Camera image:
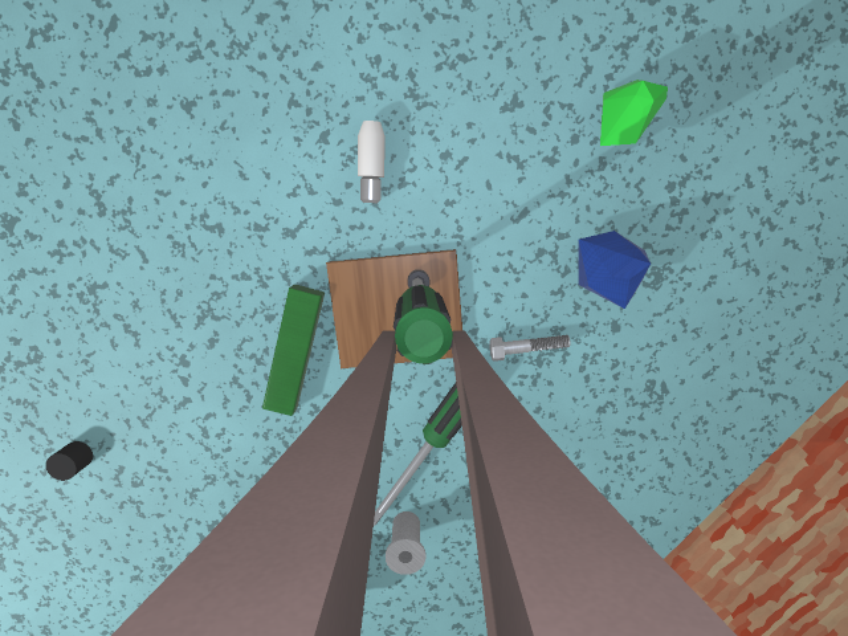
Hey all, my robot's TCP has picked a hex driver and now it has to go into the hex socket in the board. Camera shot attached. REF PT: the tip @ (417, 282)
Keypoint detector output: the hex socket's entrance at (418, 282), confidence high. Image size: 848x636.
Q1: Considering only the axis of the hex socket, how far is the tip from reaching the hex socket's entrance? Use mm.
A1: Can't tell exactly from nearly end-on: probably 4 to 32 mm. A look from the side would help.
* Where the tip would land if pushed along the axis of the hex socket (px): (417, 280)
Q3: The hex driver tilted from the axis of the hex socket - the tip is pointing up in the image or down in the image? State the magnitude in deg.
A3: 1 degree down
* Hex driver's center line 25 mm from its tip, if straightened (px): (417, 290)
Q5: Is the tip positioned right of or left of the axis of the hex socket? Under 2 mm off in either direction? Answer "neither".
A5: neither
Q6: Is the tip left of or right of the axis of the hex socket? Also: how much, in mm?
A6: 1 mm left
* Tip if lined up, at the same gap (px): (418, 284)
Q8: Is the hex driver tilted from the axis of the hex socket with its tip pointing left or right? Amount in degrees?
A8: 1 degree left
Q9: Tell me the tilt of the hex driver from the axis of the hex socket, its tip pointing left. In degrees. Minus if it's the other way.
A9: +1
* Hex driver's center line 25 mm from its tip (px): (418, 289)
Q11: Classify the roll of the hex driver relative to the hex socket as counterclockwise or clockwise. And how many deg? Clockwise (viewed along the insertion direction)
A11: Can't tell exactly from this view: probably between 10 degrees clockwise and 21 degrees counterclockwise. I'd look again from closer, or from another side.
